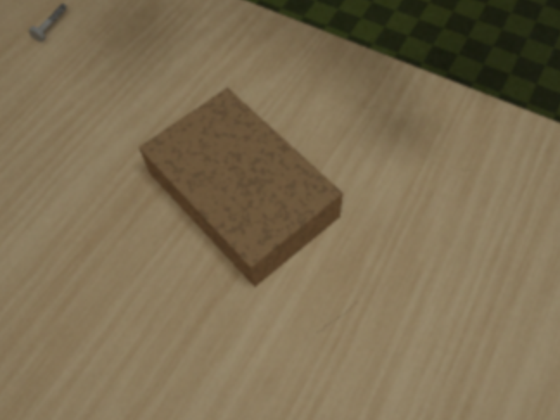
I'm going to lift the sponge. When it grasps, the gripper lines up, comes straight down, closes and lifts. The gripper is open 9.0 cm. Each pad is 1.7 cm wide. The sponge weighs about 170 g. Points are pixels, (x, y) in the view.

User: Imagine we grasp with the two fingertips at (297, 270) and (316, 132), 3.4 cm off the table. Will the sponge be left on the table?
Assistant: Yes.
